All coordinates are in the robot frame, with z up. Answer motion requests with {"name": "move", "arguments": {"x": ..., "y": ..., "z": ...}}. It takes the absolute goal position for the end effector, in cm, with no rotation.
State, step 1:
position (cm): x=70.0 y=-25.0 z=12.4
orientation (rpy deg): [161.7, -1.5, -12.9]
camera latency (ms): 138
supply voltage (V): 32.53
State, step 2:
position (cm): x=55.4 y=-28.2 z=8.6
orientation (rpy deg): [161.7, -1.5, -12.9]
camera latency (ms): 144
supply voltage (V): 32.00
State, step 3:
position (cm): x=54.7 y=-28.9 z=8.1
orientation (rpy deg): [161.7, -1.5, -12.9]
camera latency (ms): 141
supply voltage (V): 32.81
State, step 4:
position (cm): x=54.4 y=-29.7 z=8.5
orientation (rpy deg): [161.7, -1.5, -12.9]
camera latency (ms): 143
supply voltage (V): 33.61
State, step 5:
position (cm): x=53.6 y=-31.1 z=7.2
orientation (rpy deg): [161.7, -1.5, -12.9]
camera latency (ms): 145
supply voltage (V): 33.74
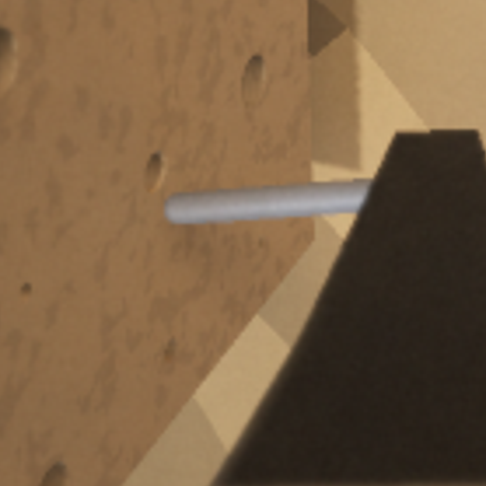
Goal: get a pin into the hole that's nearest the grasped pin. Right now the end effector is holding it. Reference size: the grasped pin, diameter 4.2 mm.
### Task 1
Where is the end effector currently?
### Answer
x=53.6 y=-31.1 z=7.2
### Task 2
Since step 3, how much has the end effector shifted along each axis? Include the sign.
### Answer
x=-1.1 y=-2.2 z=-0.9
